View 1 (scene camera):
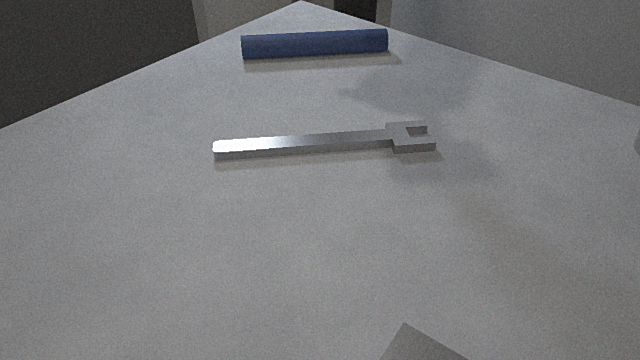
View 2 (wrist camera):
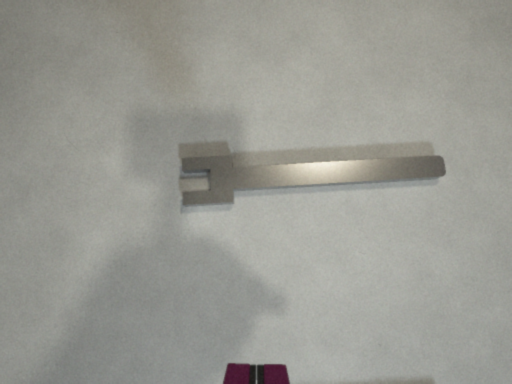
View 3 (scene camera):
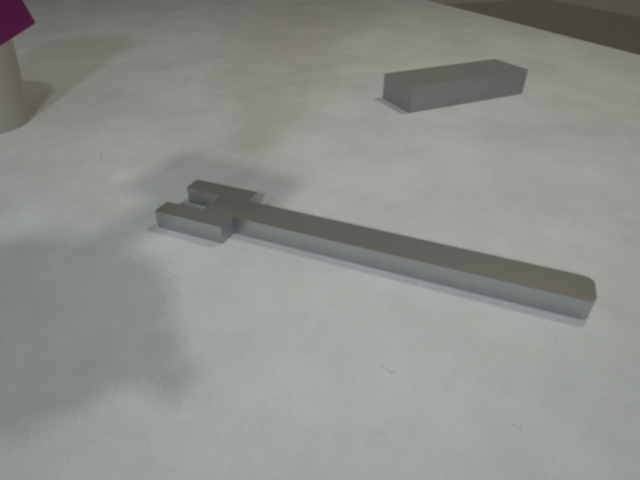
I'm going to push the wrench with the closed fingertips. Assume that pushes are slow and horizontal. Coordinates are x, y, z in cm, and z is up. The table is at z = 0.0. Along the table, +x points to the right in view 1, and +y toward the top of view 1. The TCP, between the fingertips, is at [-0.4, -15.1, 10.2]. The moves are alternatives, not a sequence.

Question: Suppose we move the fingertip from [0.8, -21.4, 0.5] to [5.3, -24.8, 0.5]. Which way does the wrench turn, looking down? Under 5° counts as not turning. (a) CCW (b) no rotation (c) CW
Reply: c

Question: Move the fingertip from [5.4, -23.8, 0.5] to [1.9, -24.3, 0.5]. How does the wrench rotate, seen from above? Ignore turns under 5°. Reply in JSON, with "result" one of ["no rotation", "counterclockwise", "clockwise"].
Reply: {"result": "no rotation"}

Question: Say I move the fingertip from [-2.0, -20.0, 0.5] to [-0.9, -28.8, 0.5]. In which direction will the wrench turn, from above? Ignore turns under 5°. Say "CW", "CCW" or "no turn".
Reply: CW

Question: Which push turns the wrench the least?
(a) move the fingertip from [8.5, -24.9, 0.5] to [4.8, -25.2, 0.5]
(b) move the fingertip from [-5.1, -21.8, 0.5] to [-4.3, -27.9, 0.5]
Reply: (a)

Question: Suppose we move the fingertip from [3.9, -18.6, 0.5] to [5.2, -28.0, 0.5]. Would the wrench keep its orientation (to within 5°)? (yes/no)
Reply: no

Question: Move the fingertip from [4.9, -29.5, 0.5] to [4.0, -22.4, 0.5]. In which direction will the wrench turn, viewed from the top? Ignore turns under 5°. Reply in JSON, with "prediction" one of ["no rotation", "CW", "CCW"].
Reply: {"prediction": "CCW"}

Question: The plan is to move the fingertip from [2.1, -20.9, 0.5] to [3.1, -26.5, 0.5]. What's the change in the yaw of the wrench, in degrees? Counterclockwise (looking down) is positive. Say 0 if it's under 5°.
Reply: -24
